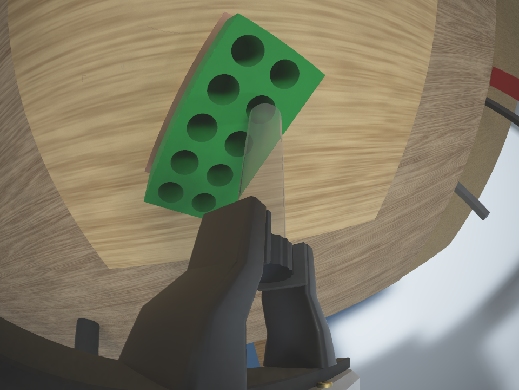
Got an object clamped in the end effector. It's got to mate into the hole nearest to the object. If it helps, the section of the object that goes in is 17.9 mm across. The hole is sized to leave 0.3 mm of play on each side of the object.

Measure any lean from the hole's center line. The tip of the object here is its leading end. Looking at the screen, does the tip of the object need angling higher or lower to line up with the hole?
Lower

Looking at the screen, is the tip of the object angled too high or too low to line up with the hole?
Too high

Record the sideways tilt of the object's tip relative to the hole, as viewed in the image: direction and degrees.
Right, 17°

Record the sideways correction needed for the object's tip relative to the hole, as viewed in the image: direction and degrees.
Left, 17°

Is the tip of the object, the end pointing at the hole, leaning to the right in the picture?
Yes
